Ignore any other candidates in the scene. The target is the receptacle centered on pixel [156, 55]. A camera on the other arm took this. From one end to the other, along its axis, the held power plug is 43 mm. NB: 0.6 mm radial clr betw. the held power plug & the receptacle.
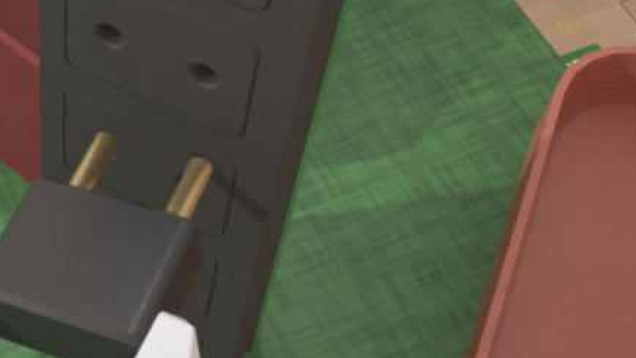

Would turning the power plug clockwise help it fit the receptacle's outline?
Yes.

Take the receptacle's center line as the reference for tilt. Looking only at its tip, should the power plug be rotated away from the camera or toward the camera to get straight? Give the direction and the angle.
Toward the camera, 4°

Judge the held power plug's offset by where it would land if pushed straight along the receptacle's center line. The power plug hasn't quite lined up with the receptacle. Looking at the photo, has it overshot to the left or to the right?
It has overshot to the right.

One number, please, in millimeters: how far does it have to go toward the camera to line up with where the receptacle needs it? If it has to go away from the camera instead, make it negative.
+13.2 mm

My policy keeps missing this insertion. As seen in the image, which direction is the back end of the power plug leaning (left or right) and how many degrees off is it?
Right, 2 degrees

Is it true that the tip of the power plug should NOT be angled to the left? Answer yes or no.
yes
